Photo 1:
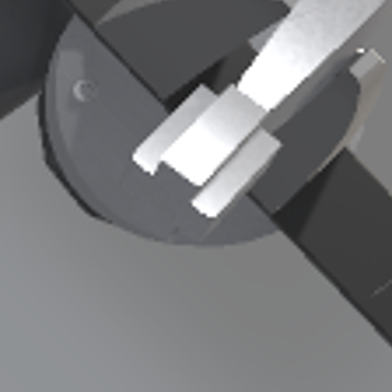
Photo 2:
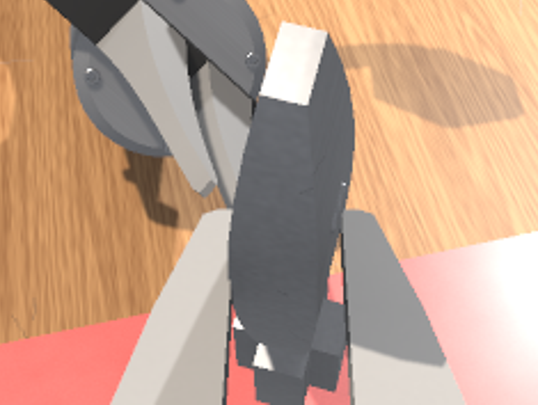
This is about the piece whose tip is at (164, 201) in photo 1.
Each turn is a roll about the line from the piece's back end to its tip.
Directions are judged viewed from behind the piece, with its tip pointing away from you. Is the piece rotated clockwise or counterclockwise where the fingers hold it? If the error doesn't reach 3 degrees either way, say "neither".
clockwise
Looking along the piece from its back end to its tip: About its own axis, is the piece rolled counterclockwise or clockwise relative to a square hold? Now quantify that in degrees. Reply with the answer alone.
clockwise, 14.9 degrees
